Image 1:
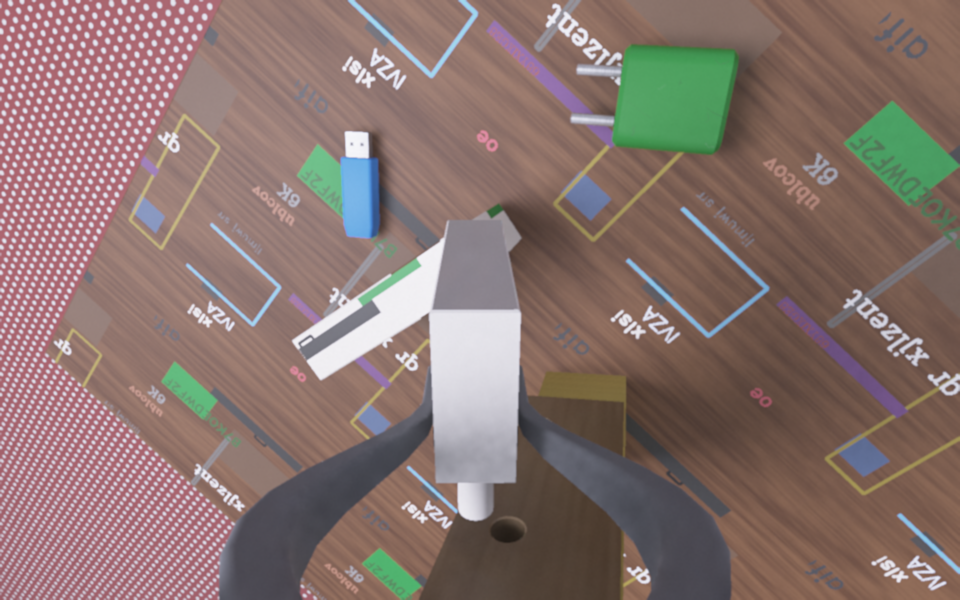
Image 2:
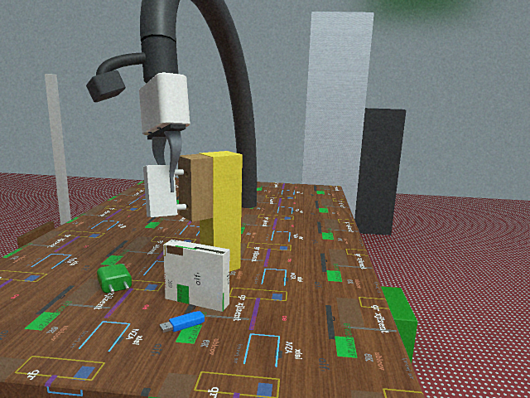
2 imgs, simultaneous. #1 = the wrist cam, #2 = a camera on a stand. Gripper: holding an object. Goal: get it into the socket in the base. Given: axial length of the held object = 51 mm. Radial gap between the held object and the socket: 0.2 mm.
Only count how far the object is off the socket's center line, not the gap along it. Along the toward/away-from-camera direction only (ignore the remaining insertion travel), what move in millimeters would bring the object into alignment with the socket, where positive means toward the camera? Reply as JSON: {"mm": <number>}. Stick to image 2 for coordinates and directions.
{"mm": -13}
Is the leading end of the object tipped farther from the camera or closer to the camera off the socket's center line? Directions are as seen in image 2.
Closer
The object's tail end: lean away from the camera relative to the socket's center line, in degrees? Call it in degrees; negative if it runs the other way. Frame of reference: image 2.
+3
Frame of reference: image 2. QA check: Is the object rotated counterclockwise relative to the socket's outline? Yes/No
Yes
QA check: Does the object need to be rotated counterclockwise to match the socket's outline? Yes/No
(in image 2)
No
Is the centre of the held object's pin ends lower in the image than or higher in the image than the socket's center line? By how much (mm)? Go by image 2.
2 mm higher
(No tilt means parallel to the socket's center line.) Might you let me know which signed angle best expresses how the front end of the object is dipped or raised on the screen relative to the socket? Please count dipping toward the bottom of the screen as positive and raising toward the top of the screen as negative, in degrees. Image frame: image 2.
+4°
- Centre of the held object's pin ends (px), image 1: (475, 443)
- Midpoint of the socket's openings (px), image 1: (525, 468)
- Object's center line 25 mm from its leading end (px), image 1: (475, 356)
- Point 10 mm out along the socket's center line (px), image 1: (524, 435)
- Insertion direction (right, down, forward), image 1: [0.06, 0.95, 0.30]
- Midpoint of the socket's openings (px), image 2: (186, 190)
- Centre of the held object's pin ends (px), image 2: (184, 189)
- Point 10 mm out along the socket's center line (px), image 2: (180, 191)
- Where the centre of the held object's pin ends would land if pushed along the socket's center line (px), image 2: (190, 188)
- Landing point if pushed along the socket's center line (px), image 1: (477, 477)
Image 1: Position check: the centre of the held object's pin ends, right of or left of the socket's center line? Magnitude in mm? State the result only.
13 mm left
